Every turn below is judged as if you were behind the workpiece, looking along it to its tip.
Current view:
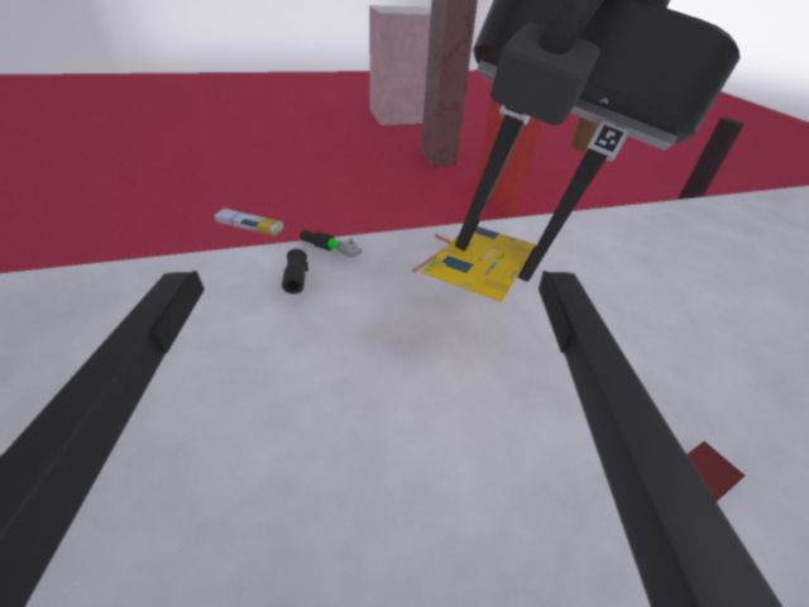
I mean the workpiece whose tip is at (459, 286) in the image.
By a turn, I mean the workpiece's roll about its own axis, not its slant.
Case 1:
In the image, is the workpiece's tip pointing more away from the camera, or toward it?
toward

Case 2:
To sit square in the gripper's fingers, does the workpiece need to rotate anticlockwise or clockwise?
anticlockwise
